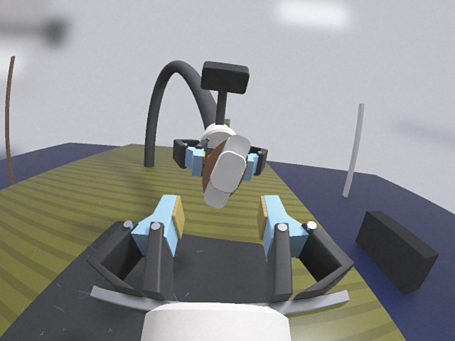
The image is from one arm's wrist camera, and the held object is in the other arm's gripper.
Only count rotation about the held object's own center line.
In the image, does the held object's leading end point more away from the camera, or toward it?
toward

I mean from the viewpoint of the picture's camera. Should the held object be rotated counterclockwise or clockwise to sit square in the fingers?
counterclockwise

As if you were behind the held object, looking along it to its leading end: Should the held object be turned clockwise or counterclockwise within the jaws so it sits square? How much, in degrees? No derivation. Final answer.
clockwise, 18 degrees

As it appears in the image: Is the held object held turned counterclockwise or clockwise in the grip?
clockwise
